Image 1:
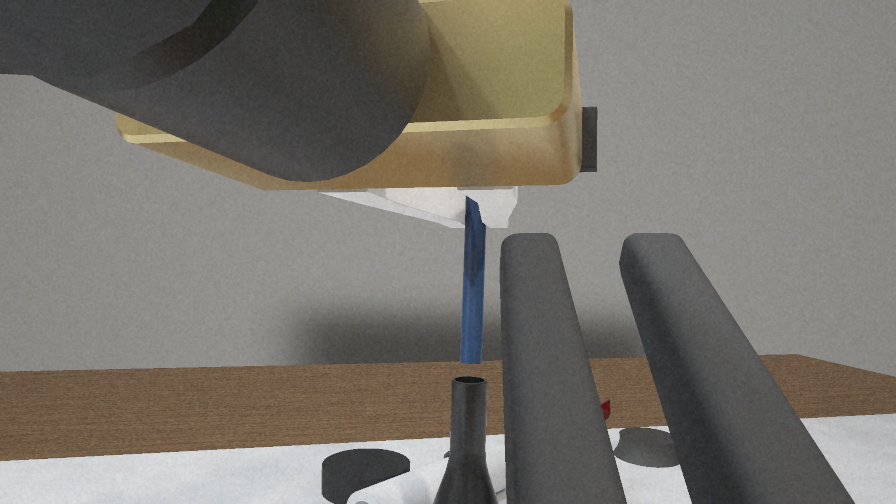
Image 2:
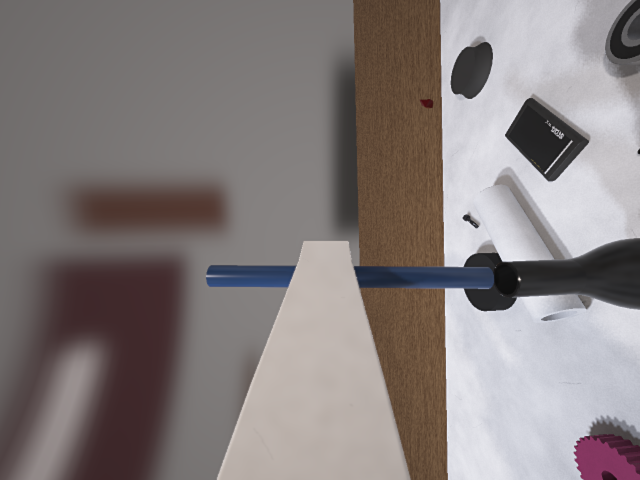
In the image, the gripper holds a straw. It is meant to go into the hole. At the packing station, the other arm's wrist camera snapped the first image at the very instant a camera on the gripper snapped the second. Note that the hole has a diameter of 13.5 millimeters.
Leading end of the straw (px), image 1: x=470, y=362
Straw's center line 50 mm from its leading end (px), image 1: x=474, y=253
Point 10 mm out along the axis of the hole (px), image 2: x=484, y=280
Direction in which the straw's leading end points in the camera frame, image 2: [1.00, 0.01, 0.00]
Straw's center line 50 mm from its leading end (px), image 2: x=376, y=277
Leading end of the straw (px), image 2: x=487, y=277
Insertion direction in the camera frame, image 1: [-0.03, 1.00, 0.02]
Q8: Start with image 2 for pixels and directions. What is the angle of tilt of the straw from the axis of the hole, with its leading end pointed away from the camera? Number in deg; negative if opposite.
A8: -5
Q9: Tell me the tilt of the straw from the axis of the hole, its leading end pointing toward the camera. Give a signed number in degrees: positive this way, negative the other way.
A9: 5
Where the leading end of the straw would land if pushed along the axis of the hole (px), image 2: x=502, y=277
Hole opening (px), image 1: x=469, y=379
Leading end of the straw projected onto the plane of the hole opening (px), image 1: x=470, y=379
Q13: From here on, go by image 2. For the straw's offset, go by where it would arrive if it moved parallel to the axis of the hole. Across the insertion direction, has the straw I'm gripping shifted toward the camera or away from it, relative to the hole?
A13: It has shifted away from the camera.
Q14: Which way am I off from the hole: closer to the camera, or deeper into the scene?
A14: Deeper into the scene.
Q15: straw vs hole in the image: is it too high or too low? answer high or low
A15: high
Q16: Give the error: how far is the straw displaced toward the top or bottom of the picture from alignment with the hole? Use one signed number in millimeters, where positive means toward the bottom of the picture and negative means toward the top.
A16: -1.1 mm
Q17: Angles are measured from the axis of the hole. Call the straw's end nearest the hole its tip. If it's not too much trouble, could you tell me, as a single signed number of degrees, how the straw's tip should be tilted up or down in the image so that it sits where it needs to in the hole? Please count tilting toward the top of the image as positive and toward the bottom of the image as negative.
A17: +3°
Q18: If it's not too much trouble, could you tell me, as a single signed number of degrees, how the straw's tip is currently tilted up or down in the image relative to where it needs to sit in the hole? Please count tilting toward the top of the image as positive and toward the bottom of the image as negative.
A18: -3°
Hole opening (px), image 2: x=504, y=279
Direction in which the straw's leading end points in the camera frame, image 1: [-0.04, 1.00, -0.08]
